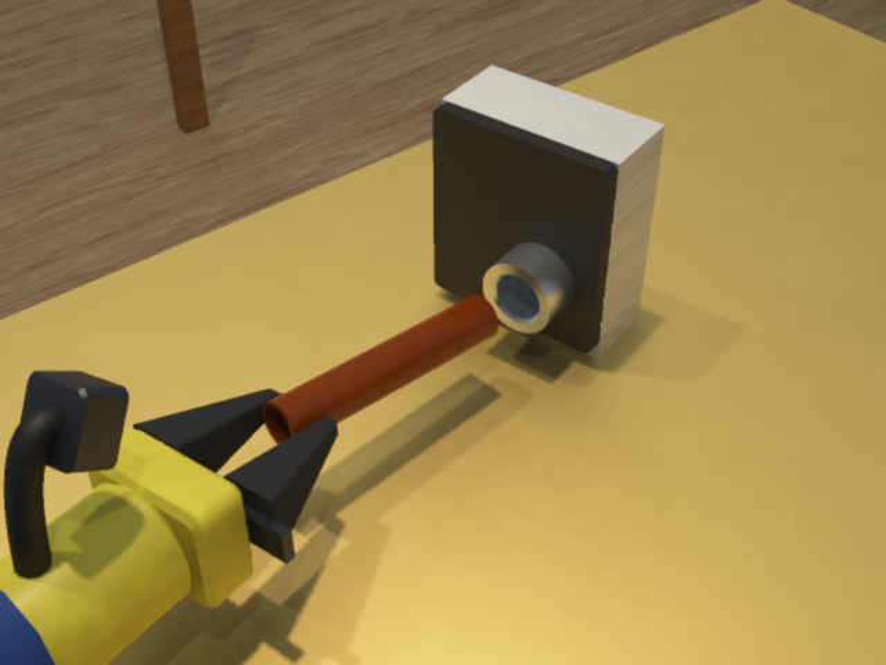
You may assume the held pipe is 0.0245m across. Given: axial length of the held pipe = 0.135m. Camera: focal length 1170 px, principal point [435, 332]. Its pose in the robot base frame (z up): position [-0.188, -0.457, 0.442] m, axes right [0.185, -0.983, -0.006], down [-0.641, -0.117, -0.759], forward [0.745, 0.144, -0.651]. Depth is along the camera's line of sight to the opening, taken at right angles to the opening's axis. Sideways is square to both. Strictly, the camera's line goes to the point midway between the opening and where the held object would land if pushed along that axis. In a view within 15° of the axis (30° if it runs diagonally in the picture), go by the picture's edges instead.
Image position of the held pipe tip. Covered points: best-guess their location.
[481, 316]
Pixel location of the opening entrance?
[515, 299]
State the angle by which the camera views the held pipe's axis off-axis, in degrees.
52
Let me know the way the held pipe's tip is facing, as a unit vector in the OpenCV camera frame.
[0.72, -0.38, 0.59]
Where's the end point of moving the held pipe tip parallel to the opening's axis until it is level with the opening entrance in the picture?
[504, 296]
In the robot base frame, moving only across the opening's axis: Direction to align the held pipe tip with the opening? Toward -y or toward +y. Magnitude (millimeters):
6.4 mm -y
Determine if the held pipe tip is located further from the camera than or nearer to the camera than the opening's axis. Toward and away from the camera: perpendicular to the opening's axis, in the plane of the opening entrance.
Further
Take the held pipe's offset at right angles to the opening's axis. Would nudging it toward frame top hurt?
Yes
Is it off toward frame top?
Yes
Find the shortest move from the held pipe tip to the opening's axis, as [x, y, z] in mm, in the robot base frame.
[-3.2, -6.4, 1.3]
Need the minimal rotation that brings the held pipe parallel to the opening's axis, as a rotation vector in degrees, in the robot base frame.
[-2, -5, 9]
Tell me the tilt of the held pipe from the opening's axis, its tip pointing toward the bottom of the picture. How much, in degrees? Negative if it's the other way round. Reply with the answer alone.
11
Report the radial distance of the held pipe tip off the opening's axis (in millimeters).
7.3
